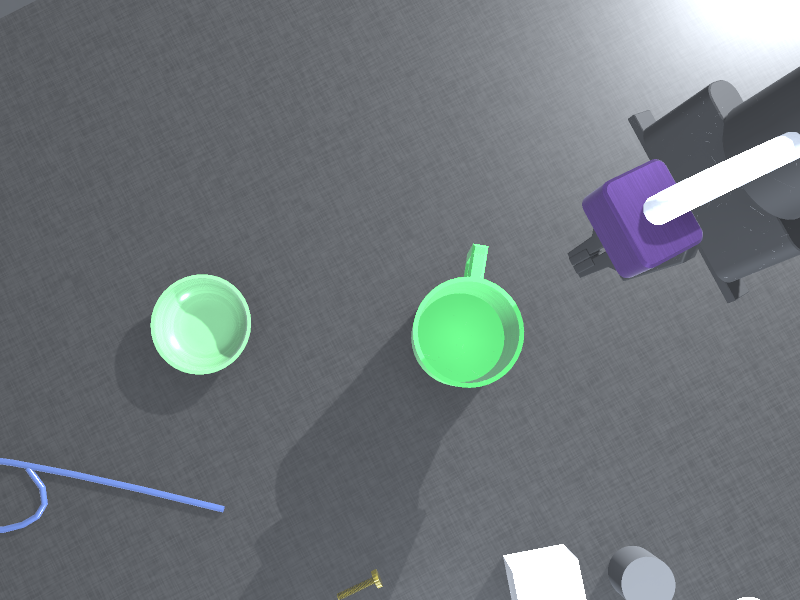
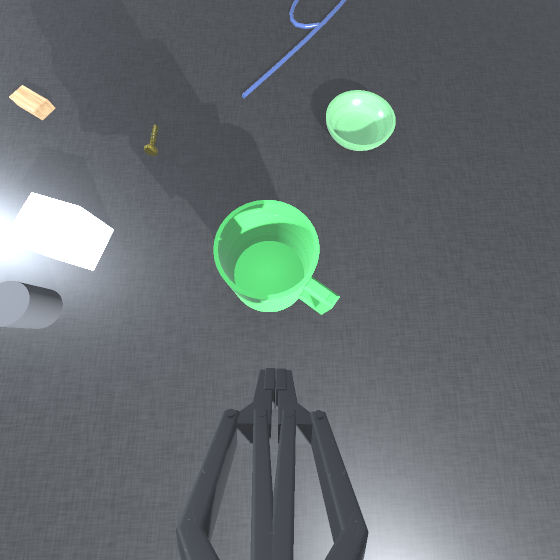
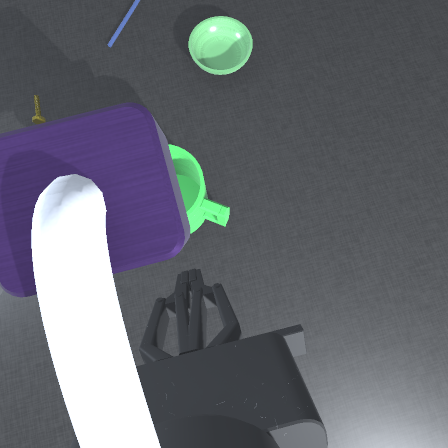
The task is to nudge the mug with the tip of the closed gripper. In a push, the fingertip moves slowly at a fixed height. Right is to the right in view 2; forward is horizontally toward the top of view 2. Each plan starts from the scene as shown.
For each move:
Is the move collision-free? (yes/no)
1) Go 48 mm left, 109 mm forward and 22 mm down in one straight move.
no
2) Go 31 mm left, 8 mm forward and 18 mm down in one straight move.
yes
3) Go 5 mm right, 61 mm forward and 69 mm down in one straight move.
no
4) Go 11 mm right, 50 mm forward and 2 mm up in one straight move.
yes
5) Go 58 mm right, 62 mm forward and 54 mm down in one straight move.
no
